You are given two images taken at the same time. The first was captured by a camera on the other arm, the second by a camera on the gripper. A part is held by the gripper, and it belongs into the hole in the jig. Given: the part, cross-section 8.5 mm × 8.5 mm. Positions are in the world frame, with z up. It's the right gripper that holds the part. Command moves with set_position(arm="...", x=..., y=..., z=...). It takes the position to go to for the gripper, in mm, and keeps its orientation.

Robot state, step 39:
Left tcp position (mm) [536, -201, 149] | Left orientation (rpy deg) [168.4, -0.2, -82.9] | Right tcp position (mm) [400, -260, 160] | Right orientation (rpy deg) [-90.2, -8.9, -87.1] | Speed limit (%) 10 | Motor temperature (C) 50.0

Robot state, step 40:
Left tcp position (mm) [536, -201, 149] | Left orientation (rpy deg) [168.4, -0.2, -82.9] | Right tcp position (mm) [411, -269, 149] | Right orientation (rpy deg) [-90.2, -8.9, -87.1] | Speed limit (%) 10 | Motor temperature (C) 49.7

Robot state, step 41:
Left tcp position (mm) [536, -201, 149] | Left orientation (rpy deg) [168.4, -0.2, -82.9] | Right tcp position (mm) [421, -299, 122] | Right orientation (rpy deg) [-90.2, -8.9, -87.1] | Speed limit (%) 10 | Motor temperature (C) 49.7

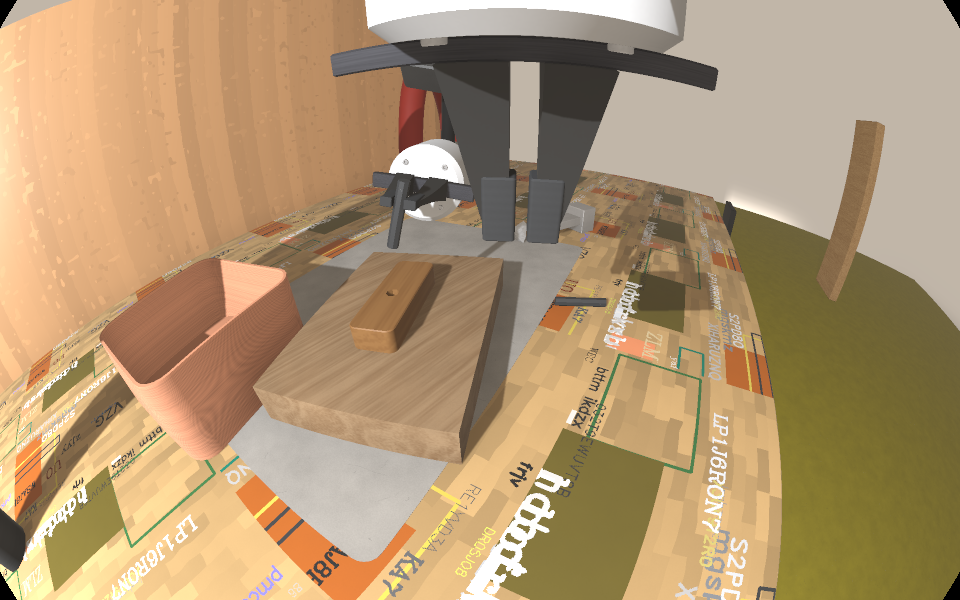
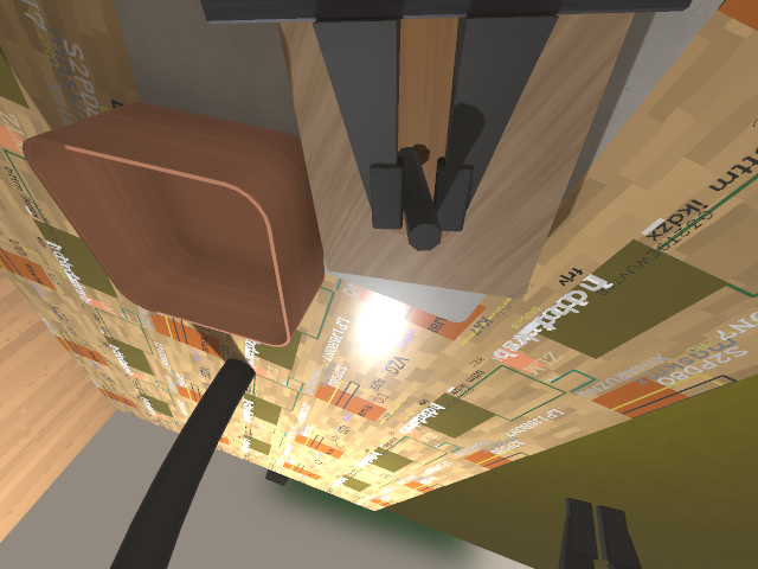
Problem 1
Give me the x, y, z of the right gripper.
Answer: [421, -299, 122]
